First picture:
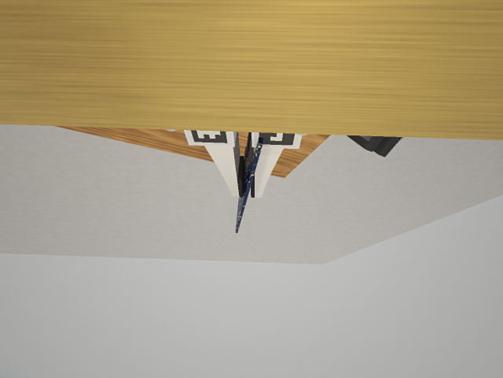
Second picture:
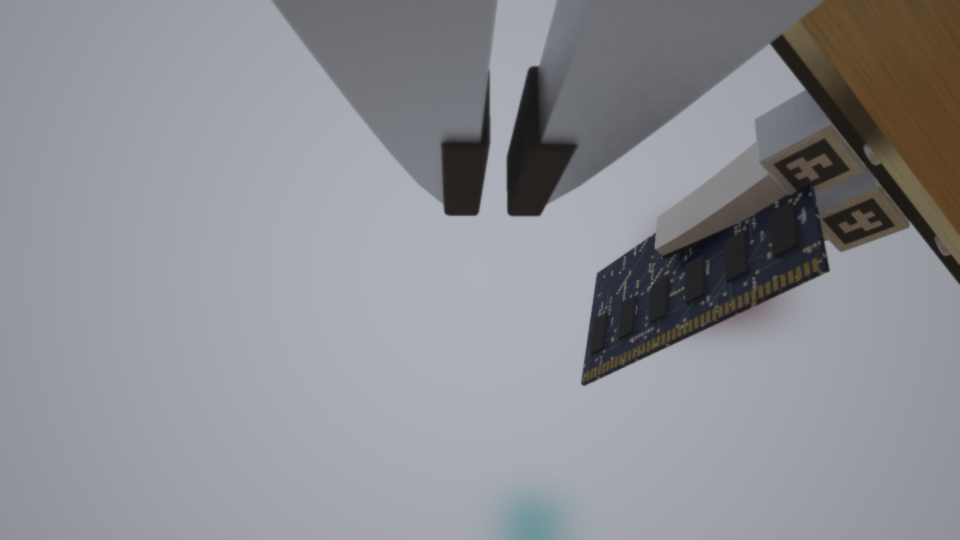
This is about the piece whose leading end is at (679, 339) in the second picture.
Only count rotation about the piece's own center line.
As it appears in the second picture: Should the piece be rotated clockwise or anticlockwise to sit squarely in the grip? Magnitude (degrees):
9° clockwise
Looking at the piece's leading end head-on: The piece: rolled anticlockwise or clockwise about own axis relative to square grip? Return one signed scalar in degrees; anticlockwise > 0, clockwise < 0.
+9
